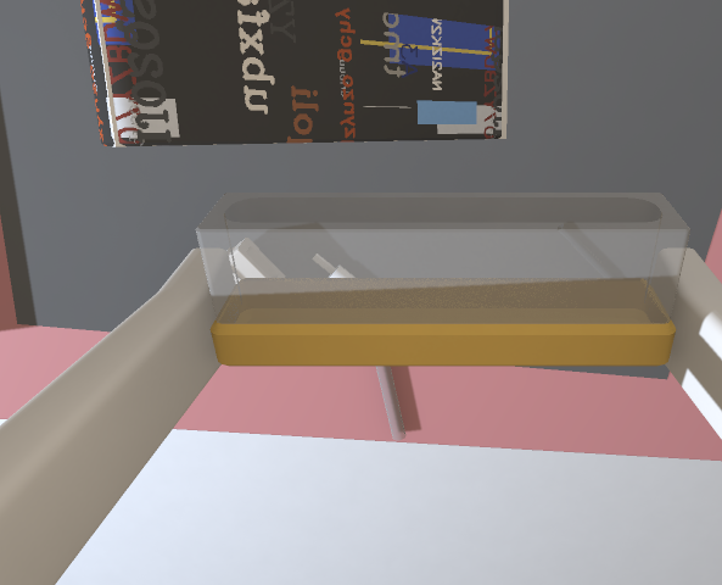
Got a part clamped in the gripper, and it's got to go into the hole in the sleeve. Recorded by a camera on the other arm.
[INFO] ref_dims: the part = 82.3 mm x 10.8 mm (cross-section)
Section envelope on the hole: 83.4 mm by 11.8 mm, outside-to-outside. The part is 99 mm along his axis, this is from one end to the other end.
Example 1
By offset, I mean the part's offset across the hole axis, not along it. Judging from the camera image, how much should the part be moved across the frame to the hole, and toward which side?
19.8 mm toward the right

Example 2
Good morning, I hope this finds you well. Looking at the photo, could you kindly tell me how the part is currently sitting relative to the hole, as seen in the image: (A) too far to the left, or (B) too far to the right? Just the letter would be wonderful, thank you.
A

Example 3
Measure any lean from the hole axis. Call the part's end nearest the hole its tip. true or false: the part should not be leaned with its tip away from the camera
false

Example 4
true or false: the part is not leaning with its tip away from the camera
true

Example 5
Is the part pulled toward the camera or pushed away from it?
pushed
